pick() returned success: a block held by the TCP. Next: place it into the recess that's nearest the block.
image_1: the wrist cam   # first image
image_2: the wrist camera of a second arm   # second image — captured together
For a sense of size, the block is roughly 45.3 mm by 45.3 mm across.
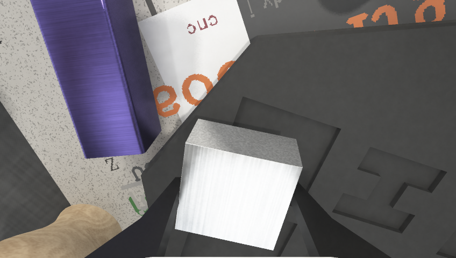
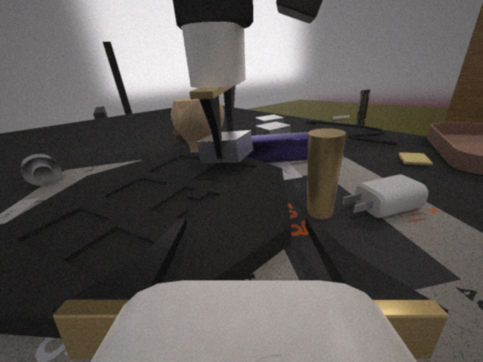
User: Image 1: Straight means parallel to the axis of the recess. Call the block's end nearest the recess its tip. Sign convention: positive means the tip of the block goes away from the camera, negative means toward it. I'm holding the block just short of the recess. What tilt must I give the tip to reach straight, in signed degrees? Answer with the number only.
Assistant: 3
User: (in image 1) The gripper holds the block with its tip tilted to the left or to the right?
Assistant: The tip is tilted to the right.
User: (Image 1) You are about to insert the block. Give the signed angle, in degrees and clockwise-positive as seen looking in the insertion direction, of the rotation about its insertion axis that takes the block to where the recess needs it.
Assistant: +8°
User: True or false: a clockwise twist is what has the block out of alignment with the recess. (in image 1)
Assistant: False
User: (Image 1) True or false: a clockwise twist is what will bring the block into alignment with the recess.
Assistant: True
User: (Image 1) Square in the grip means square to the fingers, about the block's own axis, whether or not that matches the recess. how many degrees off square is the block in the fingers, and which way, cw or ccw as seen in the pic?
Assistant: 10° cw
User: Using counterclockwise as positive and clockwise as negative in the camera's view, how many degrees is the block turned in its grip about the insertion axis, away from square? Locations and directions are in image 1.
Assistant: -10°
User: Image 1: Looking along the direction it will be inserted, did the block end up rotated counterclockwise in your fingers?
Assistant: No
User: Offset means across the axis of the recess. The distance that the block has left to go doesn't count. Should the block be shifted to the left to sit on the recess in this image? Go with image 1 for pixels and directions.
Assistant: No
